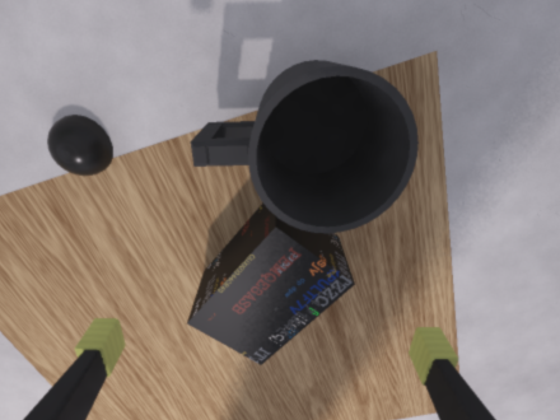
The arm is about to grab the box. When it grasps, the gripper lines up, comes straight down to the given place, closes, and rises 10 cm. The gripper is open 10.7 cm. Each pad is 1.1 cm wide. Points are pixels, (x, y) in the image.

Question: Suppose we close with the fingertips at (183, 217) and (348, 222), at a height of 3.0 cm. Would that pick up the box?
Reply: No.
